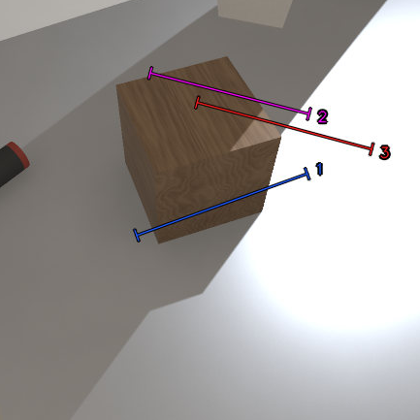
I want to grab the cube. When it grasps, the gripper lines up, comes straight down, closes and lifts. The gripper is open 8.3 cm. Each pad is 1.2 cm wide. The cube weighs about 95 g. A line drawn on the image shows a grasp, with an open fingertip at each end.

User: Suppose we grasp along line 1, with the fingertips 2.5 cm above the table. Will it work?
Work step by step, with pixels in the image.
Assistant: Open fingertips: (136, 235) and (307, 173)
Way in: clear.
The fingers overlap it by 2.9 cm from their tips.
Width at the pads: 5.3 cm
Once gripped, the pads press on it about 10° from head-on.
Weight: about 95 g
Center of mass: (192, 151), 2.7 cm horizontally from the middle of where it's gripped
The pads can hold that.
Answer: Yes
